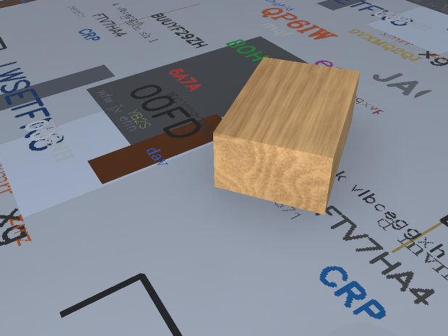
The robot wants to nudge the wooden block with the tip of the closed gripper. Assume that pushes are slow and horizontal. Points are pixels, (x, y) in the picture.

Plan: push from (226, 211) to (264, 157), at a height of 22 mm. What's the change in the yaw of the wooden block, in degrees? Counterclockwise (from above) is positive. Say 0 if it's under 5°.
0
